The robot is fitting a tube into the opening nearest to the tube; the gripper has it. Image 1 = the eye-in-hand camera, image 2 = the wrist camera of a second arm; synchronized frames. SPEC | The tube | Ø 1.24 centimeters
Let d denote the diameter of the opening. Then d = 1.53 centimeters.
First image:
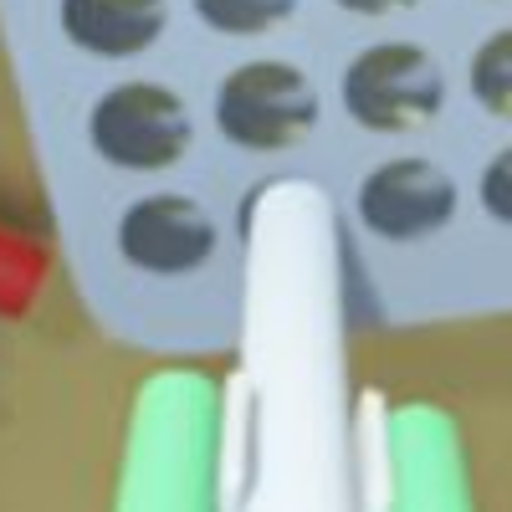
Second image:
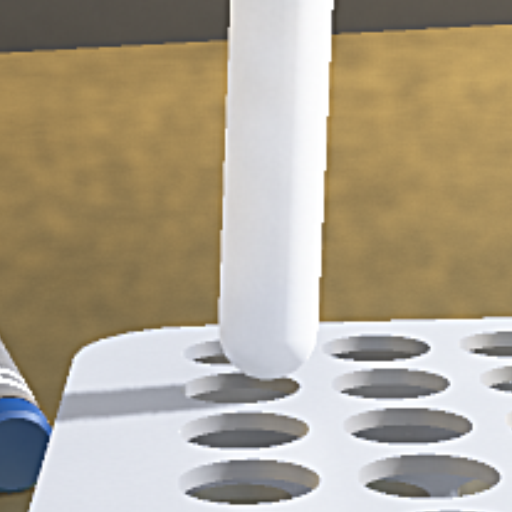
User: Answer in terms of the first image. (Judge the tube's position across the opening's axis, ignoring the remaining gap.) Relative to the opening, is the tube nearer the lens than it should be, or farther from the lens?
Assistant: Nearer
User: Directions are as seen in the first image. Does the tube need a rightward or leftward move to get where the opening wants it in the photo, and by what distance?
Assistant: Leftward, 1 mm
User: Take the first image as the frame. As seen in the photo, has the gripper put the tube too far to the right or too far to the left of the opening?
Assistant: It has put it too far to the right.
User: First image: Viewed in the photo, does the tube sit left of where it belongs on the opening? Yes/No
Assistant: No
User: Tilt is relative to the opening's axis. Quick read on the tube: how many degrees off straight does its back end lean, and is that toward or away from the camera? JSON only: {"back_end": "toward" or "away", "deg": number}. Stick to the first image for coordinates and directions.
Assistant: {"back_end": "toward", "deg": 3}
